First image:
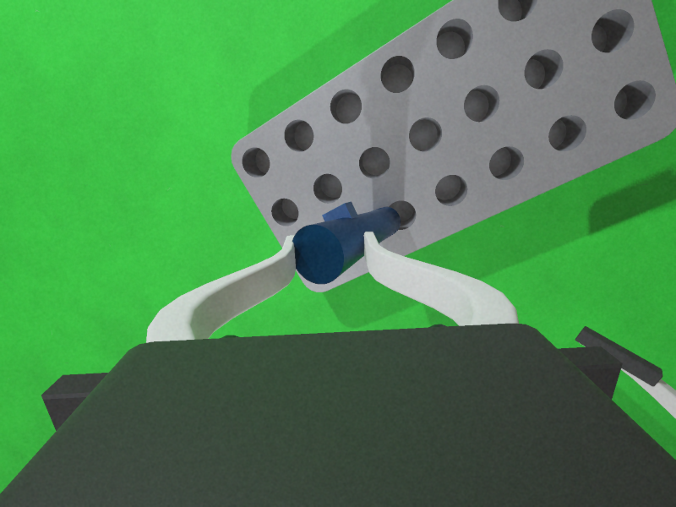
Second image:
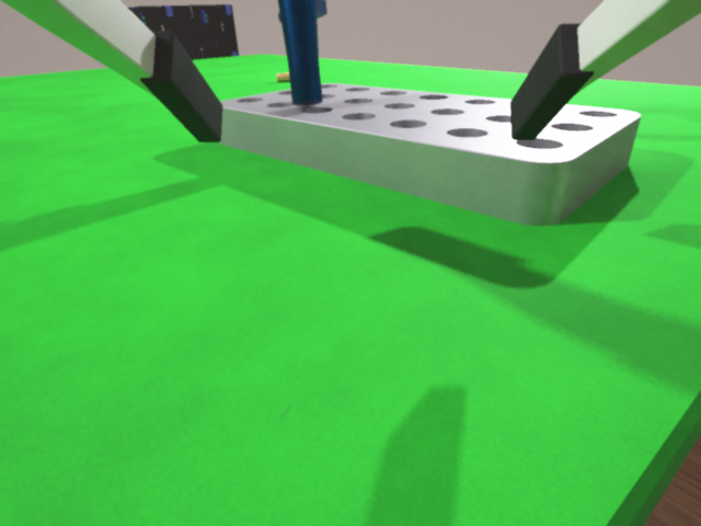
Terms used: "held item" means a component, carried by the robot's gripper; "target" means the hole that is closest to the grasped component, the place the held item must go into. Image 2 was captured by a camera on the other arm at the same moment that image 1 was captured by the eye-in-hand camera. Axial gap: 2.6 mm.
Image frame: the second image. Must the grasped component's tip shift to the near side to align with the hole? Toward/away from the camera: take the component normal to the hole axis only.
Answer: Yes
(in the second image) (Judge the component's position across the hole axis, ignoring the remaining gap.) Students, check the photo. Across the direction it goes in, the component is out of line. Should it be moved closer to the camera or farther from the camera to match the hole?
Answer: Closer
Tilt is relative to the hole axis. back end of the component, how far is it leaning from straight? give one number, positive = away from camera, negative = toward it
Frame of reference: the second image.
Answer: +18°
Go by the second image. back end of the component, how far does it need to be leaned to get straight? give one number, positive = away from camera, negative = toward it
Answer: -18°
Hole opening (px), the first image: (400, 215)
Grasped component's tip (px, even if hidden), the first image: (386, 221)
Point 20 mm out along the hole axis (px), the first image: (401, 223)
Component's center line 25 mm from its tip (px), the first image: (370, 229)
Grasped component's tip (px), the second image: (307, 103)
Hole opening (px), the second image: (316, 110)
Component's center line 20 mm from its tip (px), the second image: (303, 63)
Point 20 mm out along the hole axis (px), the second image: (314, 68)
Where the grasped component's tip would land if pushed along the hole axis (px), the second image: (308, 108)
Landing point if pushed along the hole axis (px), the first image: (386, 220)
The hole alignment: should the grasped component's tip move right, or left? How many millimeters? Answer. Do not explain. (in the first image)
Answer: 7.6 mm right
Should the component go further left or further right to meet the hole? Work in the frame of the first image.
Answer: right
